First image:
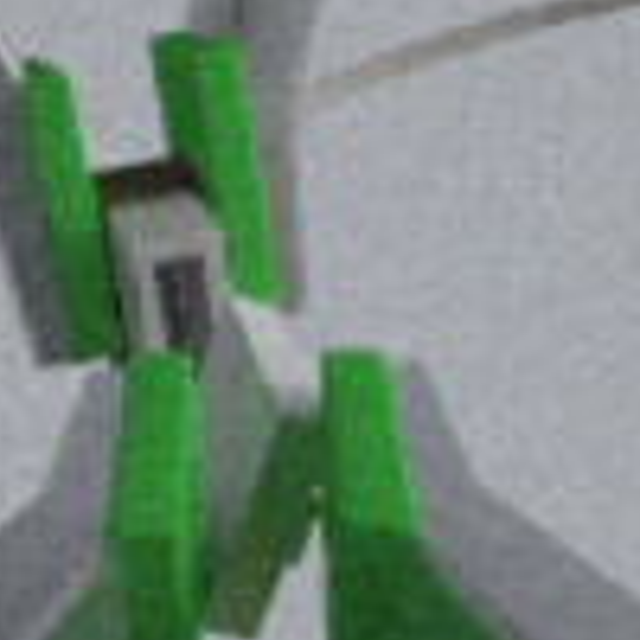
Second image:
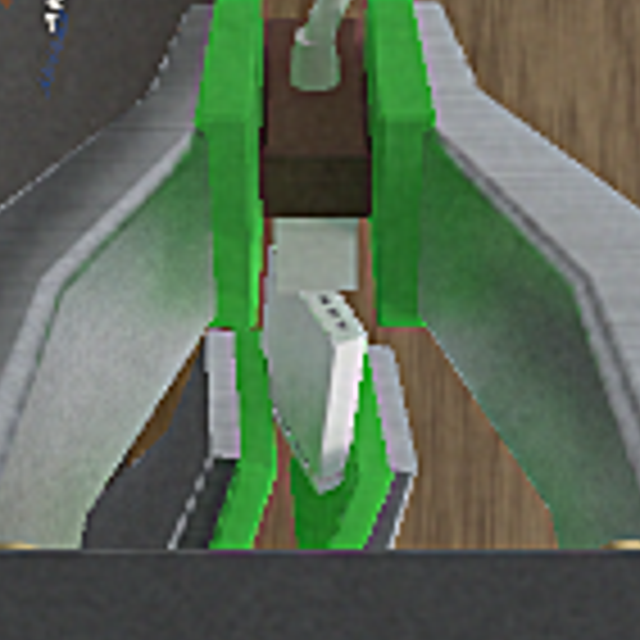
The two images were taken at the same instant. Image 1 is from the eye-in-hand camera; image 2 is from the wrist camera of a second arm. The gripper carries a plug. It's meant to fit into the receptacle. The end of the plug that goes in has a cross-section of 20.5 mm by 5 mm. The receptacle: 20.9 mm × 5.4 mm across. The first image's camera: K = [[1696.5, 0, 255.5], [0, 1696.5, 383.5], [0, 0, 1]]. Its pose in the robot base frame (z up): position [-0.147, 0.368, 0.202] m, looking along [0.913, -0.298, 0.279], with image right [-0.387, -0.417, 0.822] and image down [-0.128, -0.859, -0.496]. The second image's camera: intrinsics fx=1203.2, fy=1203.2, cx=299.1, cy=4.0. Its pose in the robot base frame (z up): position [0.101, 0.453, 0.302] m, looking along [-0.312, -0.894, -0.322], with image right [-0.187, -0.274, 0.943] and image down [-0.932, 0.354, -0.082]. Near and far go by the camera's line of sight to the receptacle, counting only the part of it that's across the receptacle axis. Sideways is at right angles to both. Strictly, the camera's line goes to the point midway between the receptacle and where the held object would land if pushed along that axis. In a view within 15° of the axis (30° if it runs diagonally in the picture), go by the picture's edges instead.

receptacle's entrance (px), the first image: (191, 347)
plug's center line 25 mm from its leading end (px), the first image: (259, 504)
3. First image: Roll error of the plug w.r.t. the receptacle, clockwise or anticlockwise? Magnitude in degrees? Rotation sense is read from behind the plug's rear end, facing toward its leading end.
clockwise, 27°
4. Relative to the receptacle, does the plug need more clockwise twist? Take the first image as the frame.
No.
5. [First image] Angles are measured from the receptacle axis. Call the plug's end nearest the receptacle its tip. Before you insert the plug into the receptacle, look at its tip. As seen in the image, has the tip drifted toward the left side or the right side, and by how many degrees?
The right side, 5 degrees
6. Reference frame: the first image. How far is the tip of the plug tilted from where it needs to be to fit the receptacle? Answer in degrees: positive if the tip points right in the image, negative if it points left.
+5°
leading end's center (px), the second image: (316, 287)
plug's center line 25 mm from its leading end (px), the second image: (302, 408)
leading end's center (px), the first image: (216, 389)
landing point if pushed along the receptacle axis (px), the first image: (191, 347)
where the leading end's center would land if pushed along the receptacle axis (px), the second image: (315, 223)
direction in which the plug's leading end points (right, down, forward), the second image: [0.08, -0.85, -0.53]
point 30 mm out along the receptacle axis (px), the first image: (263, 467)
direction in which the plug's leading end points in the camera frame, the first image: [-0.17, -0.41, 0.90]
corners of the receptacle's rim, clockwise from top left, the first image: (152, 262), (202, 252), (227, 427), (180, 438)
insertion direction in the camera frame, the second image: [-0.01, -0.85, -0.53]
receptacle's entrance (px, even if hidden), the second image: (315, 223)
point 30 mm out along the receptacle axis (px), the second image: (316, 378)
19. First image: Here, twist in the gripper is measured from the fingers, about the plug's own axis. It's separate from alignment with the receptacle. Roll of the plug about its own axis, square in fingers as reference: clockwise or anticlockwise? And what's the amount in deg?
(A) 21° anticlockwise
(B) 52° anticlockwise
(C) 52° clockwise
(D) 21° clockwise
D
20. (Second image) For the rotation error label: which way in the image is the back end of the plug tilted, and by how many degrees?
Left, 5°
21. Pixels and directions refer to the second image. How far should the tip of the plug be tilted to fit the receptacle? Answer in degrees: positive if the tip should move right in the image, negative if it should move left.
-5°
